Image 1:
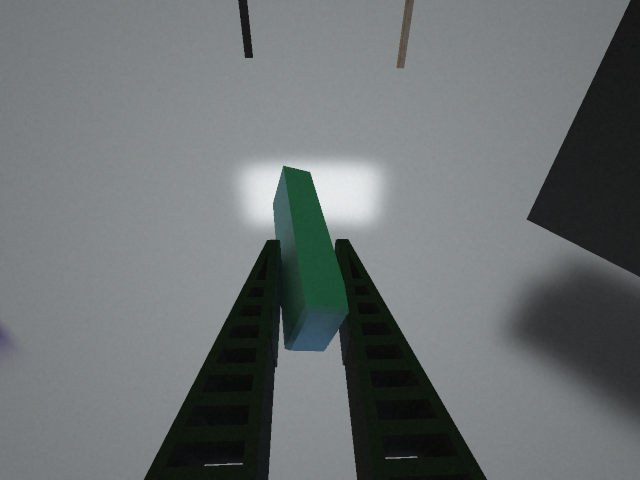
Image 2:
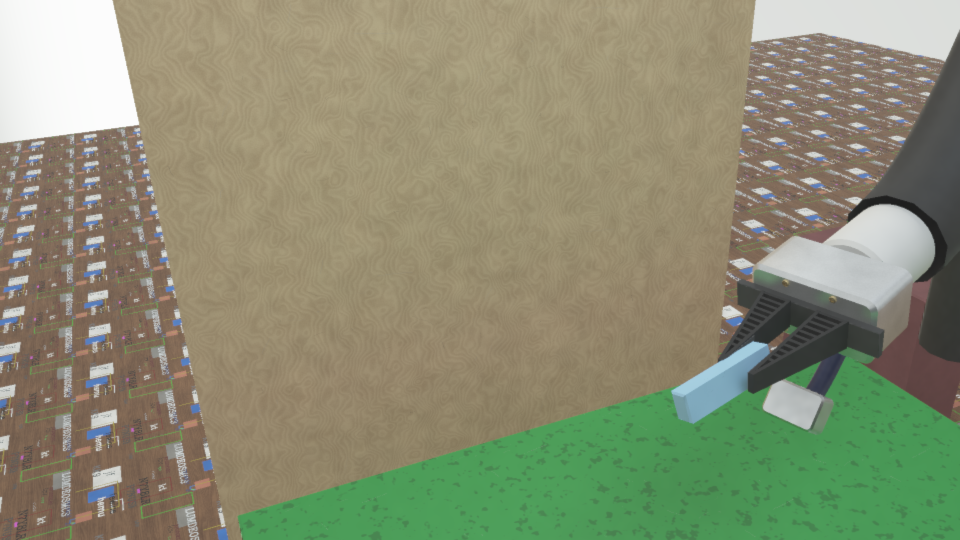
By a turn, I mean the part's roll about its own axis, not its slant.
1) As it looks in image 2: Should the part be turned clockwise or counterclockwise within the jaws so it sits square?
clockwise
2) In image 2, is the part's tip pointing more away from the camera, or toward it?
toward
